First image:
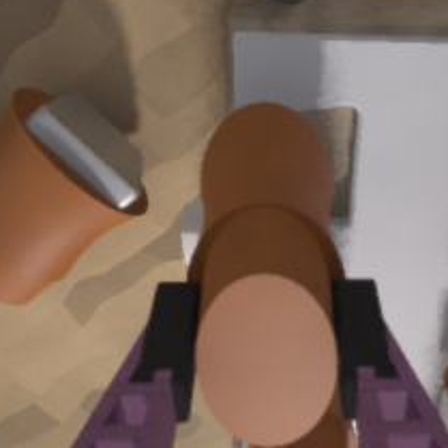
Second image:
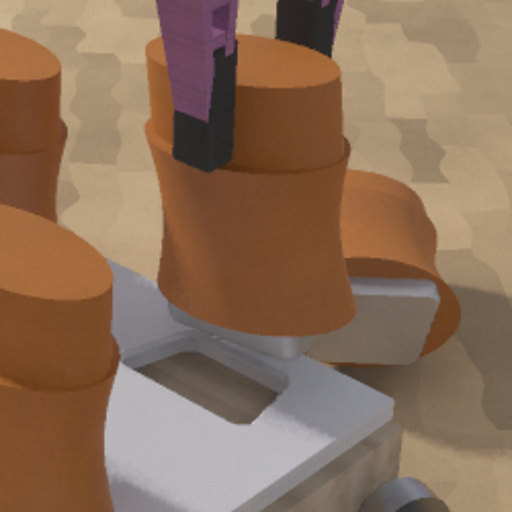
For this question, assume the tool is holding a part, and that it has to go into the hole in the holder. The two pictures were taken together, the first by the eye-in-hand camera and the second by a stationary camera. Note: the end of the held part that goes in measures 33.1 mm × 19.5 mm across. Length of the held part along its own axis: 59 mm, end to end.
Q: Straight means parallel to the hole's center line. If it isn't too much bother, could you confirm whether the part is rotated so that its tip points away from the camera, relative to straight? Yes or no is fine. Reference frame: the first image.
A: No
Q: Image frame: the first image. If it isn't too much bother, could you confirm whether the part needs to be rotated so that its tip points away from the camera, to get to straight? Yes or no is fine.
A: Yes
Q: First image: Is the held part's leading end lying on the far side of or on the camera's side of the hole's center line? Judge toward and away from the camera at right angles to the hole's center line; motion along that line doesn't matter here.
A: Camera's side
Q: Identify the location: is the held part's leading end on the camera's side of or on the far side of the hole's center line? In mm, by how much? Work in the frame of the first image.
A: 2.3 mm to the camera's side
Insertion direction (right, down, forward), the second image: [0.01, 0.91, 0.41]
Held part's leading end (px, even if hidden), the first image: (266, 175)
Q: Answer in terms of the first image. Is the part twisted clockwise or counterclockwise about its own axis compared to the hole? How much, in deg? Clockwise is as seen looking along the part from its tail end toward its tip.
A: 1.7 deg counterclockwise
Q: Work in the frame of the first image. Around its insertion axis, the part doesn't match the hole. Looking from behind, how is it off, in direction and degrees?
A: Counter-clockwise by 1.7°
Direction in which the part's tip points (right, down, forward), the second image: [0.11, 0.92, 0.37]
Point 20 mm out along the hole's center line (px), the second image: (214, 288)
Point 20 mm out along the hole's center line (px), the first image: (314, 211)
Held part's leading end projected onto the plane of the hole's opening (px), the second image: (253, 356)
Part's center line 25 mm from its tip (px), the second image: (249, 215)
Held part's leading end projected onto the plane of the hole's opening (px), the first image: (268, 159)
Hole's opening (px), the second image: (209, 372)
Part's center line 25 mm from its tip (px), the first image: (266, 242)
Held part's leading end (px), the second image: (255, 322)
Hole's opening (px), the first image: (313, 169)
